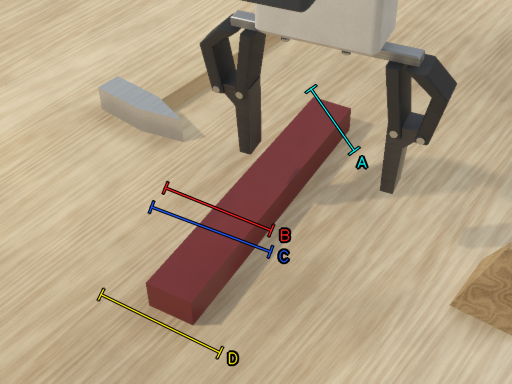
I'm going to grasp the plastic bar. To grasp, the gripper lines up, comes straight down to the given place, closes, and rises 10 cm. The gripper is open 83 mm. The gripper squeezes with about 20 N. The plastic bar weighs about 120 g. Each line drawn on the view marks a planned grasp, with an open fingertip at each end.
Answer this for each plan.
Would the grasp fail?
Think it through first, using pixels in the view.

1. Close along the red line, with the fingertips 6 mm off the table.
Open fingertips: (165, 187) and (271, 230)
Way in: clear.
The fingers overlap it by 14 mm from their tips.
Width at the pads: 32 mm
Once gripped, the pads press on it about 5° from head-on.
Weight: about 120 g
Center of mass: (261, 196), 22 mm horizontally from the middle of where it's gripped
The pads can hold that.
Answer: No.
